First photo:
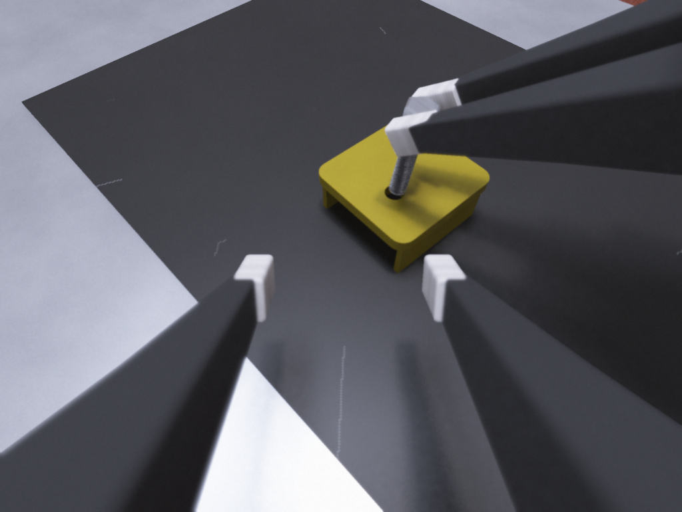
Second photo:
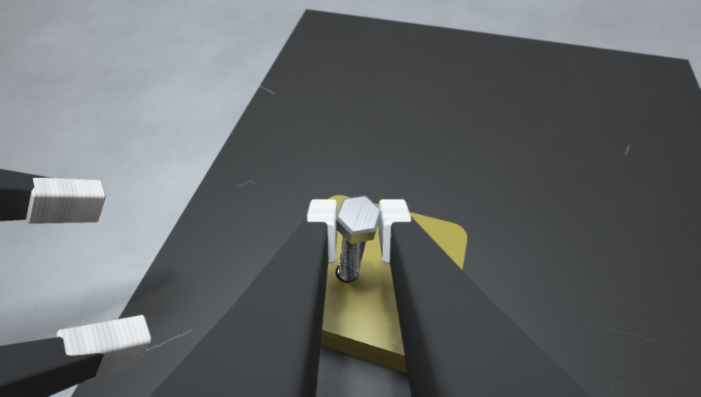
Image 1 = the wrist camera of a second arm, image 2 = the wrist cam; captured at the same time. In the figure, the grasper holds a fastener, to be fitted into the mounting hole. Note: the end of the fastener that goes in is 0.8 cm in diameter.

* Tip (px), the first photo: (397,189)
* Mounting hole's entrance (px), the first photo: (394,192)
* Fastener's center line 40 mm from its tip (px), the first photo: (420,116)
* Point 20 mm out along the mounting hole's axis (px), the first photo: (399,160)
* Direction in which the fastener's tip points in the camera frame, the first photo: [-0.11, 0.57, 0.82]
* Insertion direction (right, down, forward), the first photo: [0.00, 0.55, 0.83]
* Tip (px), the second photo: (348,271)
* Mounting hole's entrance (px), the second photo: (347,271)
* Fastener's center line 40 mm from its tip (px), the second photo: (357,221)
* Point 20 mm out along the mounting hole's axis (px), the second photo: (346,246)
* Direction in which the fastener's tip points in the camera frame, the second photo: [-0.08, 0.53, 0.84]
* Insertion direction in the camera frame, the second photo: [0.00, 0.60, 0.80]
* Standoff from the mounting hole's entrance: 2 mm
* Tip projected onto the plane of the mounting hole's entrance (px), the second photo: (348,274)
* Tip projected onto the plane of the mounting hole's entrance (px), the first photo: (396,192)
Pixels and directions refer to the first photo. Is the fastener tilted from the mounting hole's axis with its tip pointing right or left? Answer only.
Left
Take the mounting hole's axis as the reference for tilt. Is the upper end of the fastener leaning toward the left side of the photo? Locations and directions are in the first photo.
No
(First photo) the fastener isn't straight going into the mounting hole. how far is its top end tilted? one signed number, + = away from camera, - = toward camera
+3°
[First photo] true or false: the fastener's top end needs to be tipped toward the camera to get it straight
true
